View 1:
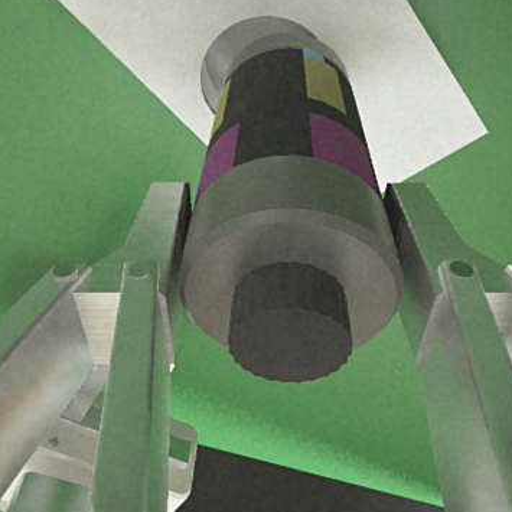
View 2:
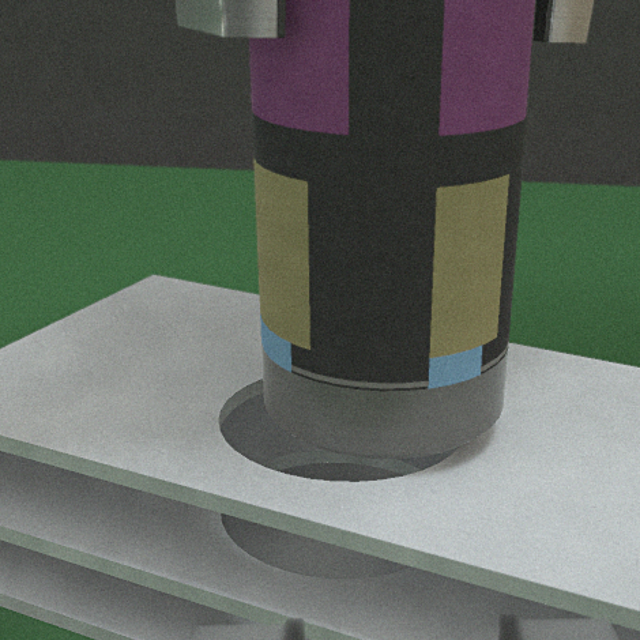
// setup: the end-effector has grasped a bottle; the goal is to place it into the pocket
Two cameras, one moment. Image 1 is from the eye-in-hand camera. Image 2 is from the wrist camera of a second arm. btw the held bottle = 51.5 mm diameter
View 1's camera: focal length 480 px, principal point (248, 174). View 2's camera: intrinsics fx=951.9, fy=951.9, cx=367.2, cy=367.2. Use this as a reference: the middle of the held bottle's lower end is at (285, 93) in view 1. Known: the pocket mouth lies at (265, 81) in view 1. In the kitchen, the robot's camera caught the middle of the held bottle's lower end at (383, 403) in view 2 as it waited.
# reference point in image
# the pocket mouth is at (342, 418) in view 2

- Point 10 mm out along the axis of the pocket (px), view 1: (266, 92)
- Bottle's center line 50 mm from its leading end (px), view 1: (286, 163)
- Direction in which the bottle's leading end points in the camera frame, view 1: [0.06, -0.58, 0.81]
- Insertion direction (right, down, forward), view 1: [0.02, -0.58, 0.81]
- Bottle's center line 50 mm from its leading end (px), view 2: (388, 174)
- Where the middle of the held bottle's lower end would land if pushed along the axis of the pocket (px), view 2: (382, 417)
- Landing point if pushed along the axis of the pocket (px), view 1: (285, 89)

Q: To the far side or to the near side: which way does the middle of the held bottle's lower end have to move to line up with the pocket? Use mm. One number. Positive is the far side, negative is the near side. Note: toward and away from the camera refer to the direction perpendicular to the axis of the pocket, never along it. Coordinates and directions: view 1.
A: -4.1

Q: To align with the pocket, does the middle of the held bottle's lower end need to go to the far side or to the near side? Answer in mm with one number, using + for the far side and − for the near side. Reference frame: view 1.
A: -4.1

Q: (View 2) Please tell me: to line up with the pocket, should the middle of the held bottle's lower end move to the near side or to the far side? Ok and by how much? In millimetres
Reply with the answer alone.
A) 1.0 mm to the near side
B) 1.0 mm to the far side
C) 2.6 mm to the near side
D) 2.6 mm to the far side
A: A

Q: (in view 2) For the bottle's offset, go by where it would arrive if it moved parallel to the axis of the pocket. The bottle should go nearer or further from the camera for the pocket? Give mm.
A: Nearer, 1.0 mm.
